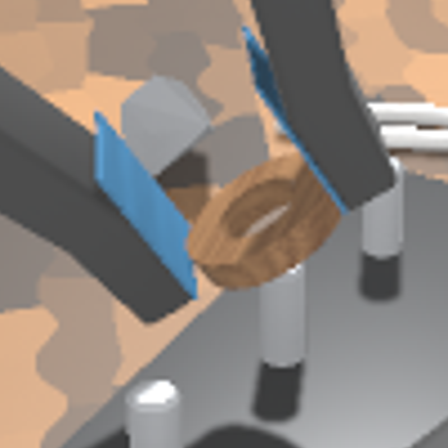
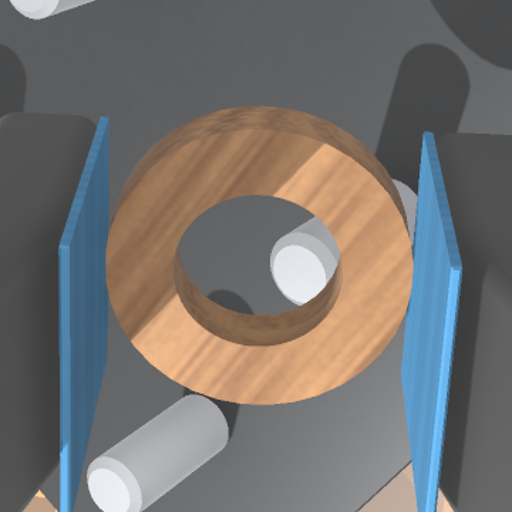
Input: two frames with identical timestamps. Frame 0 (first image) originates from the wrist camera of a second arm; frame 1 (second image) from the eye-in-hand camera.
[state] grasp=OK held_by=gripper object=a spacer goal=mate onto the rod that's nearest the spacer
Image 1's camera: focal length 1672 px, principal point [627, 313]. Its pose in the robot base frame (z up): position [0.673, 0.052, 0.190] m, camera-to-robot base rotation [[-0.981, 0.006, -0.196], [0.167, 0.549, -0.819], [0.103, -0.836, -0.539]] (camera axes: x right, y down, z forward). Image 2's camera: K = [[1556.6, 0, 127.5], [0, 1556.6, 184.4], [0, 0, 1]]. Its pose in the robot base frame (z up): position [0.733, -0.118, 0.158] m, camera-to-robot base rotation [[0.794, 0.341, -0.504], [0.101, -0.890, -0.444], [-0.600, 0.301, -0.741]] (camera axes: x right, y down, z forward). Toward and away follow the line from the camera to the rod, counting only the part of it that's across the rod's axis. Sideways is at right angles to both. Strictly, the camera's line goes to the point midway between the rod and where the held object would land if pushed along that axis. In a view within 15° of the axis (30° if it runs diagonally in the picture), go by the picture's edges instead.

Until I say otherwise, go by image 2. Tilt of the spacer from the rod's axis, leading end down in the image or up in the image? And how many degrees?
21° up
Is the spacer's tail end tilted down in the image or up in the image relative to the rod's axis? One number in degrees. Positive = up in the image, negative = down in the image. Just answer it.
-21
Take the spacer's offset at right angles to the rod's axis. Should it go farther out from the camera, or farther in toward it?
Farther out from the camera, 6.3 mm.
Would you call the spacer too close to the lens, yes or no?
Yes
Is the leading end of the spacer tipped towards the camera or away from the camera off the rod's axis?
away
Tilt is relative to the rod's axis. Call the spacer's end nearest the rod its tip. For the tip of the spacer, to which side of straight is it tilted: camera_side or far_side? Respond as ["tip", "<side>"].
["tip", "far_side"]
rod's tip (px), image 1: [282, 263]
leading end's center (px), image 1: [276, 233]
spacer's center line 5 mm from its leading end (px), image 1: [259, 210]
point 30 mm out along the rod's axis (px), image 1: [280, 99]
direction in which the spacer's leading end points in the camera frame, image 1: [0.41, 0.69, 0.60]
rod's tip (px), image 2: [299, 274]
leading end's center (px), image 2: [259, 243]
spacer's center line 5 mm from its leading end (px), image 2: [257, 268]
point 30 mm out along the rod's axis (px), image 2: [104, 403]
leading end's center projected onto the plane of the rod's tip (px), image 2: [319, 206]
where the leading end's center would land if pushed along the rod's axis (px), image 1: [276, 288]
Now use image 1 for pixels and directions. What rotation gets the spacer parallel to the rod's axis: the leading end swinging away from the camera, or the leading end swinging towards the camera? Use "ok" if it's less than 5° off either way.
ok
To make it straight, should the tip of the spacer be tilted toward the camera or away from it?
The tip should be tilted 3° toward the camera.
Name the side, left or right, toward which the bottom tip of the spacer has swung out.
right
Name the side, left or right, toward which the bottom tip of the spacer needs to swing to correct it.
left
